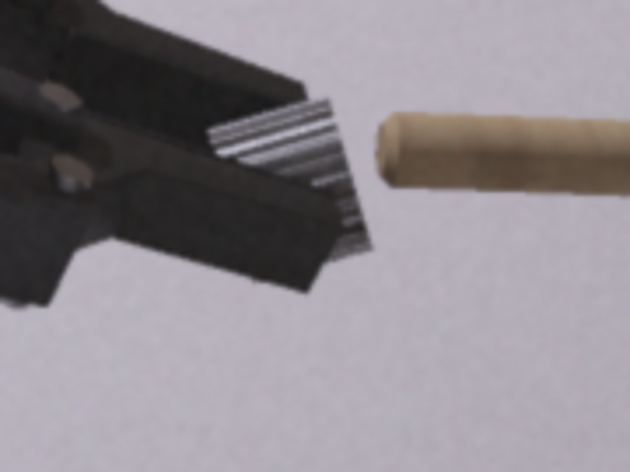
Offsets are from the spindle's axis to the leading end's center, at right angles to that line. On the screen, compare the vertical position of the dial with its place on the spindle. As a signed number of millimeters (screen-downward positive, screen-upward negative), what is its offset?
+2.7 mm
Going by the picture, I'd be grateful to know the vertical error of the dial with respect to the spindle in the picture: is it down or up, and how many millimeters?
Down, 2.7 mm
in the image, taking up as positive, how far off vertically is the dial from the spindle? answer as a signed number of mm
-2.7 mm
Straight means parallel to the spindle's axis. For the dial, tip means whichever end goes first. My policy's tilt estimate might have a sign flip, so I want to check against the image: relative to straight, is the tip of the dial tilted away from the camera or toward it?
The tip is tilted toward the camera.
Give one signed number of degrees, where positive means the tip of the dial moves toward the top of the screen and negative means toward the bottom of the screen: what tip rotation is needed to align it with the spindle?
-18
